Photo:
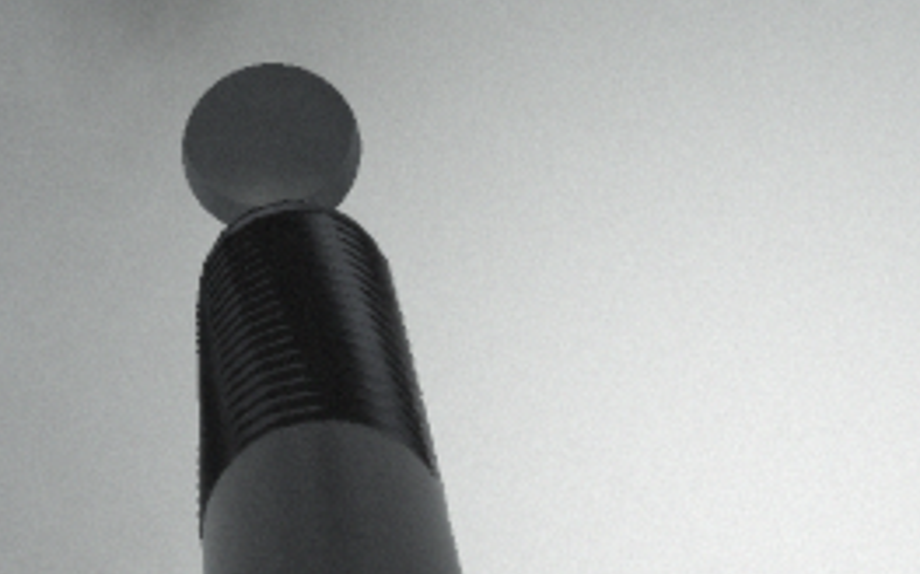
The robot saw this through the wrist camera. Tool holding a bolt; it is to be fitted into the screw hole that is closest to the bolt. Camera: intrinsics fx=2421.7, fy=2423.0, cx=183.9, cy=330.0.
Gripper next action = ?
It's lined up and straight, so slide it straight in.
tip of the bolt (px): [294, 290]
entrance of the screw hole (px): [271, 150]
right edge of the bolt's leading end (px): [389, 277]
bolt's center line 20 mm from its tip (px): [310, 418]
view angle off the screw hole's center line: 16°
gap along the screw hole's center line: 30.0 mm
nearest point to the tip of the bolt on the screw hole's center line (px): [291, 290]
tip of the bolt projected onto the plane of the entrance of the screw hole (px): [274, 151]
